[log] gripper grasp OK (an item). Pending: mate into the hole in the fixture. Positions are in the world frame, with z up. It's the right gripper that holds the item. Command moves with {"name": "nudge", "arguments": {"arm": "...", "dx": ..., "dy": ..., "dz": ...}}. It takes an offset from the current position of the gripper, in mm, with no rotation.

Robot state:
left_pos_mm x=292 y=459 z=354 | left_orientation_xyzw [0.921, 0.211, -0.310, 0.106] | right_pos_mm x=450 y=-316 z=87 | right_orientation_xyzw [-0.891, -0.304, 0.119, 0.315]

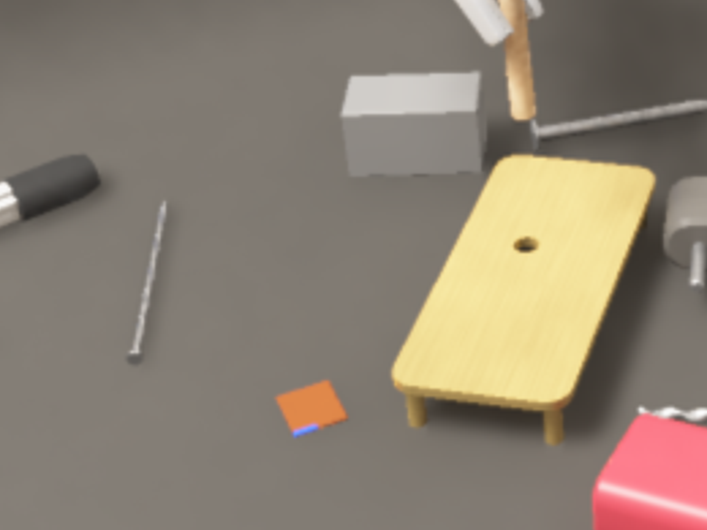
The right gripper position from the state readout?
x=450 y=-316 z=87

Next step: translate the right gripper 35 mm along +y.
{"name": "nudge", "arguments": {"arm": "right", "dx": 0, "dy": 35, "dz": 0}}
